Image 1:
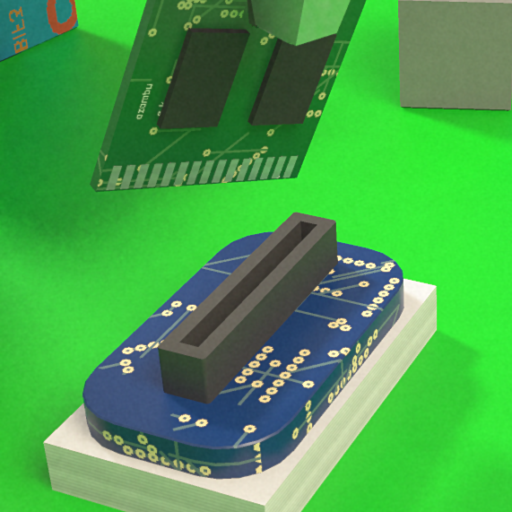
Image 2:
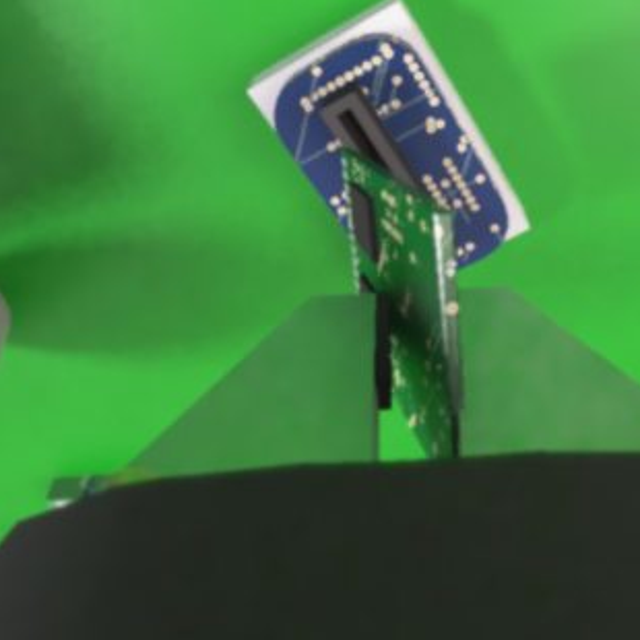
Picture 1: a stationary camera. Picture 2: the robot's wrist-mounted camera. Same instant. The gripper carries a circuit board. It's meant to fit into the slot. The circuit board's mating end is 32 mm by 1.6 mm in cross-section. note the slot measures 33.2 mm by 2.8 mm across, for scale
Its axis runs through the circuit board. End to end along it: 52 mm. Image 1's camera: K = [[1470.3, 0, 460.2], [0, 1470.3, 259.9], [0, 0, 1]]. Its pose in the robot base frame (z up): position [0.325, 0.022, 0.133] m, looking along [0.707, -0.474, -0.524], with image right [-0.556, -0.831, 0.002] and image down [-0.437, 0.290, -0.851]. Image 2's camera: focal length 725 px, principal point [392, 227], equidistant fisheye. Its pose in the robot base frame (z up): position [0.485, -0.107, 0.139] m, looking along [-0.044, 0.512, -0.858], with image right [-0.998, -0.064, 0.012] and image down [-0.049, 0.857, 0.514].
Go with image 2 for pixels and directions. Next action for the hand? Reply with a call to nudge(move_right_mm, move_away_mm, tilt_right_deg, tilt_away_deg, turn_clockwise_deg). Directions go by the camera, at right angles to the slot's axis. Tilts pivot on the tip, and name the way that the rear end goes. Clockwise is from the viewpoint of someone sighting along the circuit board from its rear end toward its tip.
nudge(6.1, -3.6, -12, 18, -27)
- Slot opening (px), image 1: [252, 279]
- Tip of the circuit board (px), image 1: [198, 182]
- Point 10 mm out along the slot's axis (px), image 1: [247, 215]
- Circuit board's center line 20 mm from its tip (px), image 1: [244, 51]
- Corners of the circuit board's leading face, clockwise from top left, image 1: [89, 185], [290, 172], [296, 179], [95, 193]
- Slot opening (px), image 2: [393, 187]
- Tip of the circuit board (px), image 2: [356, 245]
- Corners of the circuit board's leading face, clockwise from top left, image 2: [340, 148], [350, 146], [370, 335], [361, 336]
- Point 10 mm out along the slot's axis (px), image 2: [393, 215]
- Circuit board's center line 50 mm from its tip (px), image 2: [449, 367]
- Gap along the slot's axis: 13 mm
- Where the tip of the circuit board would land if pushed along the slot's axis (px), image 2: [358, 204]
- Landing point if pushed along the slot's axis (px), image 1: [207, 268]
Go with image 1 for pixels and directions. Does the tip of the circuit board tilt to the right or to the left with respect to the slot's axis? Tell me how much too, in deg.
Left, 22°
